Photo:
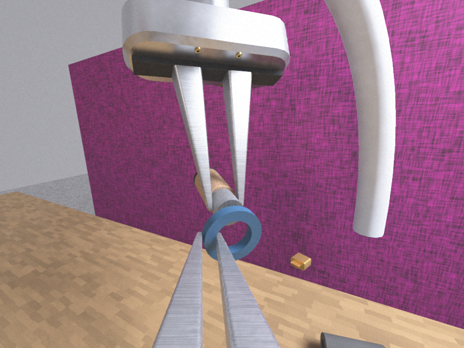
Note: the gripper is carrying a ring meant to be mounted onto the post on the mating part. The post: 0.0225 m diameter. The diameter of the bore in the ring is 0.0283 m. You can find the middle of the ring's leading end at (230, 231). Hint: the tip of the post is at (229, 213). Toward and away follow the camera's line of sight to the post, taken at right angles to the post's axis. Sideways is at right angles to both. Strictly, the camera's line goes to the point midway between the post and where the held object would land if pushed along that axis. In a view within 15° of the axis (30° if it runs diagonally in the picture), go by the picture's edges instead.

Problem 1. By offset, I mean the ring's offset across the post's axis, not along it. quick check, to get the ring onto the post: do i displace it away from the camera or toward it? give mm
toward the camera, 11.4 mm
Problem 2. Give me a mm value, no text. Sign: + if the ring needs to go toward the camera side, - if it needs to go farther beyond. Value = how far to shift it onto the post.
11.4
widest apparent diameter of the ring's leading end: 58 px
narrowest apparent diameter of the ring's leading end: 45 px
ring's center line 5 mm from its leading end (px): (232, 235)
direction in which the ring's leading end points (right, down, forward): [-0.27, -0.37, 0.89]
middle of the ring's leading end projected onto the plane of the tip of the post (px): (228, 228)
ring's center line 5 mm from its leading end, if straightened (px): (232, 235)
